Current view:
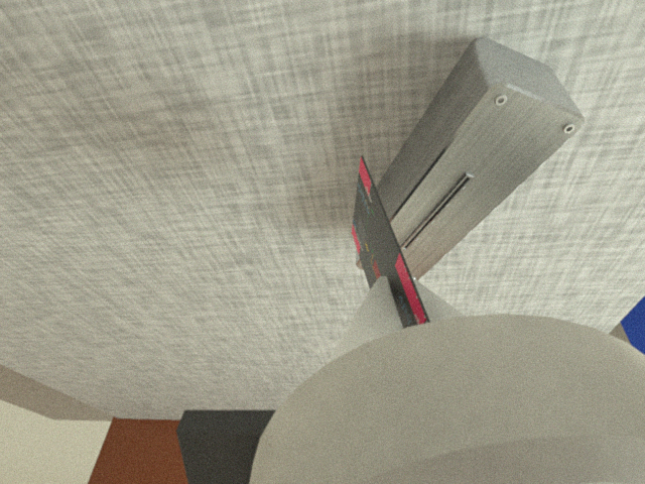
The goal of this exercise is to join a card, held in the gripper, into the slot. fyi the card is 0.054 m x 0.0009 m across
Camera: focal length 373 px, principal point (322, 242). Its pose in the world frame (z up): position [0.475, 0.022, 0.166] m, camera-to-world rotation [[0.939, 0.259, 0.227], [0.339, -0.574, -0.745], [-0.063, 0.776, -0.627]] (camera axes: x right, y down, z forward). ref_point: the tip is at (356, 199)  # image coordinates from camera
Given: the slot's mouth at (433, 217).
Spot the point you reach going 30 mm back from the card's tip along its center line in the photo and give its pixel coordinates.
(376, 254)
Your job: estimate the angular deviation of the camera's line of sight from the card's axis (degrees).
53°
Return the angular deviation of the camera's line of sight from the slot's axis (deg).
48°
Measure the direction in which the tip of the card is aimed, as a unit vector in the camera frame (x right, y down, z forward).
[-0.23, -0.82, 0.53]
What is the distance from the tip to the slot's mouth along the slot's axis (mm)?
4 mm
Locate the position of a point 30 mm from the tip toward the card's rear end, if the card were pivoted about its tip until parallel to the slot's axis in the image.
(355, 251)
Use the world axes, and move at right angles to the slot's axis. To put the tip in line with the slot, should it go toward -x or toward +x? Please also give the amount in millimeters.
+x, 41 mm
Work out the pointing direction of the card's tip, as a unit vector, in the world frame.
[-0.30, 0.00, -0.95]
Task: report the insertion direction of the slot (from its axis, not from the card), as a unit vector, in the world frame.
[0.00, 0.00, -1.00]
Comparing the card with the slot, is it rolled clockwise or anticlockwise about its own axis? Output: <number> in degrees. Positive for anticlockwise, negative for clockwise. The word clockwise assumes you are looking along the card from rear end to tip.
20
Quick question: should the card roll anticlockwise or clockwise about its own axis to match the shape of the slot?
clockwise
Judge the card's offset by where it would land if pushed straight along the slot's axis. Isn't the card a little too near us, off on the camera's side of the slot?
Yes
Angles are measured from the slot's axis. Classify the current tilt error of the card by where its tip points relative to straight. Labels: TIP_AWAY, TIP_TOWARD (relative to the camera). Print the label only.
TIP_TOWARD
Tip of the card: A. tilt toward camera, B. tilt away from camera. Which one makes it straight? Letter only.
B
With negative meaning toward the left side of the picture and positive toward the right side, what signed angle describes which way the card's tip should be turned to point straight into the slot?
+15°
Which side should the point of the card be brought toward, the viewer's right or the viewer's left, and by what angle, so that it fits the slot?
The viewer's right, 15°
